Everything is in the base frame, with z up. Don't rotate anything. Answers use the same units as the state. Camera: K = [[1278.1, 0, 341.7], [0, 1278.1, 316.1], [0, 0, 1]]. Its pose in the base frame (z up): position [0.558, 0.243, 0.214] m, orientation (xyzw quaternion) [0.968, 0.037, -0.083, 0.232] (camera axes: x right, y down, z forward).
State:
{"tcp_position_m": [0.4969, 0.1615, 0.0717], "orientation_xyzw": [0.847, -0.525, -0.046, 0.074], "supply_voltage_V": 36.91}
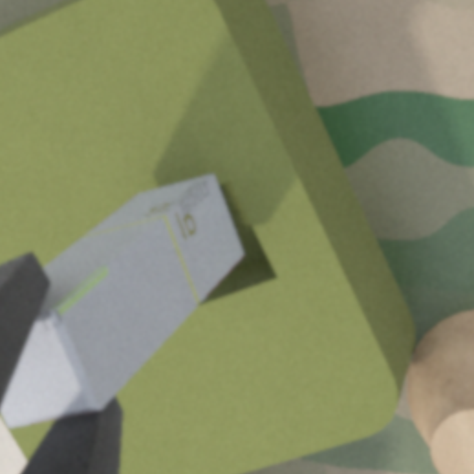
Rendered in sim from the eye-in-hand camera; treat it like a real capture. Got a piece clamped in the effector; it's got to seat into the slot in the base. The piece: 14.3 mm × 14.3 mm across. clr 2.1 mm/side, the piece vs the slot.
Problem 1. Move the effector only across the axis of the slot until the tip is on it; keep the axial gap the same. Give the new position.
[0.4982, 0.1558, 0.0717]
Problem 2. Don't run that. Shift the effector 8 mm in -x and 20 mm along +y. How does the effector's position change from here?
[-0.0080, 0.0200, 0.0000]
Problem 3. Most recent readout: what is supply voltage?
36.91 V
